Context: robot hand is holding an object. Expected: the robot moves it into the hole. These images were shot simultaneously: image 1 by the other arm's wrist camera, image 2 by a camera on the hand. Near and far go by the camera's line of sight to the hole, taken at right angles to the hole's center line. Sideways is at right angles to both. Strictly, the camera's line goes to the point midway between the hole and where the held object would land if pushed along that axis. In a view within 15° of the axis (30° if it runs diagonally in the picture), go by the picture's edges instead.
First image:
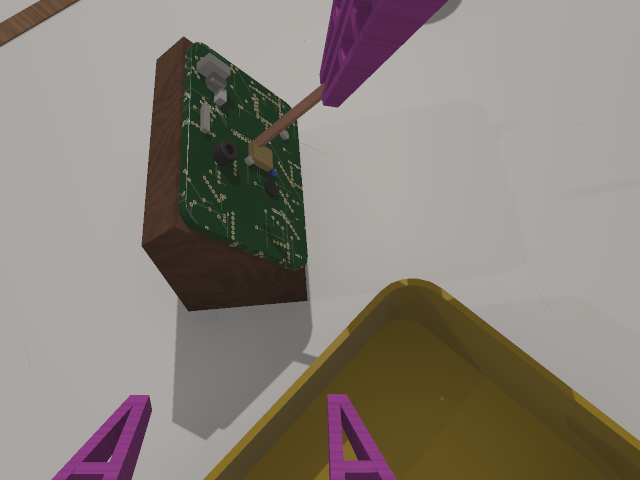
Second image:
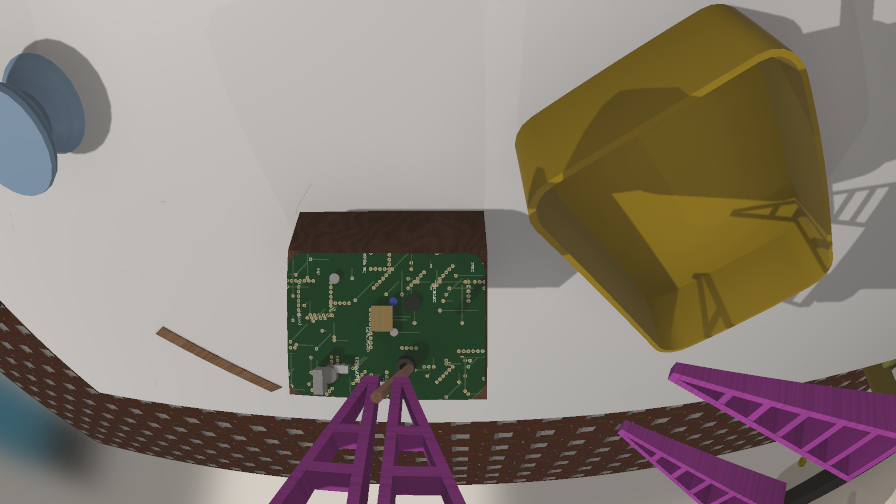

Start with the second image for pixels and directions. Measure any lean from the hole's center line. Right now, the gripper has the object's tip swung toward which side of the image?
Right

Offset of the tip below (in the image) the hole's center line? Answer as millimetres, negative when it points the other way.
-2

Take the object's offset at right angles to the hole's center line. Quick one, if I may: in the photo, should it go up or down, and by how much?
Down, 2 mm

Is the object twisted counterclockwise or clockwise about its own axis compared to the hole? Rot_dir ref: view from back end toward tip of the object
Counterclockwise

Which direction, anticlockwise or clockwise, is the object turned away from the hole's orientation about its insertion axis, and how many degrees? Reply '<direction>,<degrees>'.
anticlockwise,16

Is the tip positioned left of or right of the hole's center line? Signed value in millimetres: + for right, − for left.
3
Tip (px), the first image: [258, 143]
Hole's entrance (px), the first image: [230, 149]
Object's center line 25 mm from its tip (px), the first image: [314, 97]
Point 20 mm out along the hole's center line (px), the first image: [273, 121]
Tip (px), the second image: [409, 368]
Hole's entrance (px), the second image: [404, 367]
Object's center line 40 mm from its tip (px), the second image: [377, 395]
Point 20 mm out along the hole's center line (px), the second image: [399, 378]
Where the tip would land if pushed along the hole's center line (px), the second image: [411, 363]
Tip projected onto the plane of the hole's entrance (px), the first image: [234, 158]
